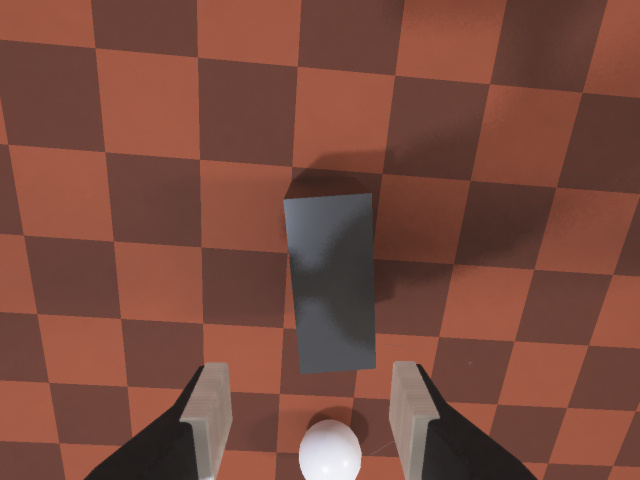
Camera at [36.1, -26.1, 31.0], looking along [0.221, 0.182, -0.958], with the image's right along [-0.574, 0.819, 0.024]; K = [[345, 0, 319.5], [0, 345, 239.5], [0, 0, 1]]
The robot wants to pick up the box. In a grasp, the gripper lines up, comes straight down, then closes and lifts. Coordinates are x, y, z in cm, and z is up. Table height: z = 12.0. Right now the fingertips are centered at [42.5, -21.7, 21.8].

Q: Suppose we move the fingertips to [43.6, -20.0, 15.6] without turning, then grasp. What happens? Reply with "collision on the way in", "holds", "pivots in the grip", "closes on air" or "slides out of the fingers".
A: holds
